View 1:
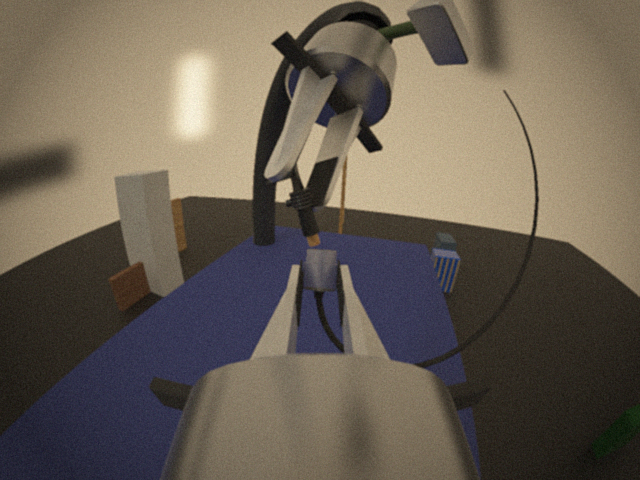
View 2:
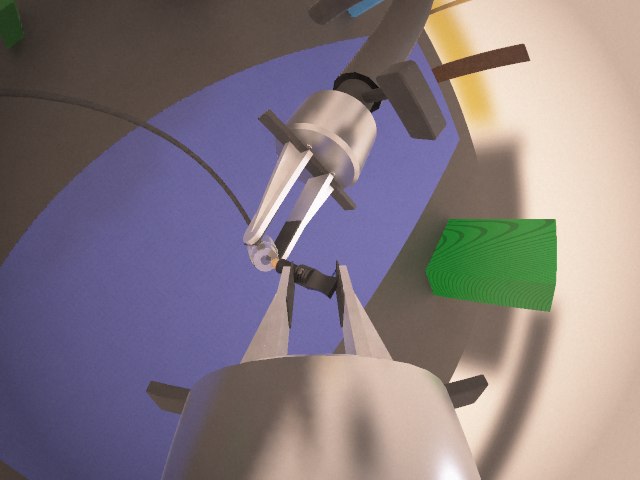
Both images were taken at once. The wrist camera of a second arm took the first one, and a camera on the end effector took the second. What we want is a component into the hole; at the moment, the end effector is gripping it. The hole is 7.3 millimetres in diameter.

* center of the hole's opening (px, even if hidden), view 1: [322, 250]
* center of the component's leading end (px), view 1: [314, 244]
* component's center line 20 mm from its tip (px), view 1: [305, 212]
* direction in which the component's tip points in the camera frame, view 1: [0.26, 0.91, 0.31]
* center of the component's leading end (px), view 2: [274, 263]
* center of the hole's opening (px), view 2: [265, 260]
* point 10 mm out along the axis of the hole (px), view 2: [268, 267]
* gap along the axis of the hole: 3.2 mm
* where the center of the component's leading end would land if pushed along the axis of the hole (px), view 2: [273, 261]
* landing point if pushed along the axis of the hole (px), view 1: [314, 249]

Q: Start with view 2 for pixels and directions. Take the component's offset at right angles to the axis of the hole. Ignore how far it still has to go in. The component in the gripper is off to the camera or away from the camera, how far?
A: Away from the camera, 2.8 mm.

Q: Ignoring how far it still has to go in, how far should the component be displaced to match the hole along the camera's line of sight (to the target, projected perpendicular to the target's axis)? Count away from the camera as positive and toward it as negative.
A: -2.8 mm

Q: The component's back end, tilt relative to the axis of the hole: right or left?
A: right

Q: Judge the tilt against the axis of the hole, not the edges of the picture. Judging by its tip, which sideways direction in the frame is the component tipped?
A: Left
